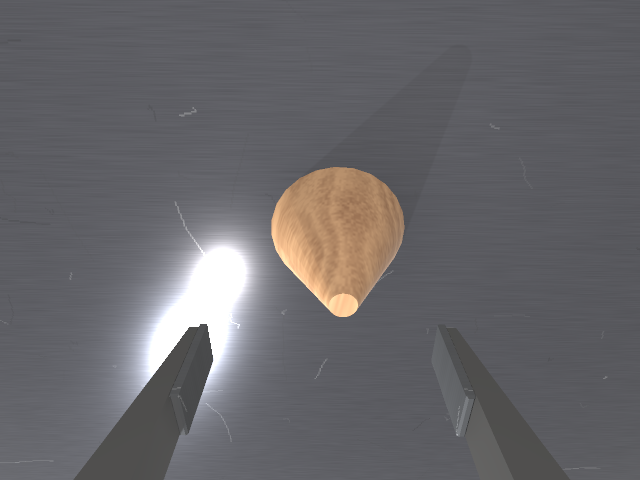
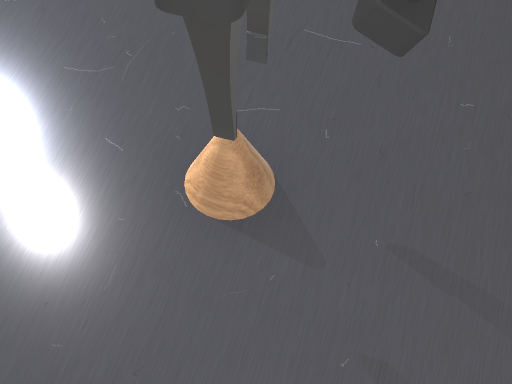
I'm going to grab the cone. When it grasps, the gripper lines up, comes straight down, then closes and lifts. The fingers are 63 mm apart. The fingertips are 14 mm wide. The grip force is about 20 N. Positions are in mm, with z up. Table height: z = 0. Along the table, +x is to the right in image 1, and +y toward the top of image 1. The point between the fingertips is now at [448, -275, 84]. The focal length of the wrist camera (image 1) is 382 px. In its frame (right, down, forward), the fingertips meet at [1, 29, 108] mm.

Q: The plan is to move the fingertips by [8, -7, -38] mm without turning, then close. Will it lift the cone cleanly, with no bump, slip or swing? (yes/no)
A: yes

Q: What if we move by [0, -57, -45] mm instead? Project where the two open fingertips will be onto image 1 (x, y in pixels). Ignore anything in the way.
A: [252, 367] and [391, 368]

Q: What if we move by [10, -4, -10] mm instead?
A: [253, 328] and [456, 329]

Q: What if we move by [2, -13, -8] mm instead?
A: [229, 356] and [428, 357]
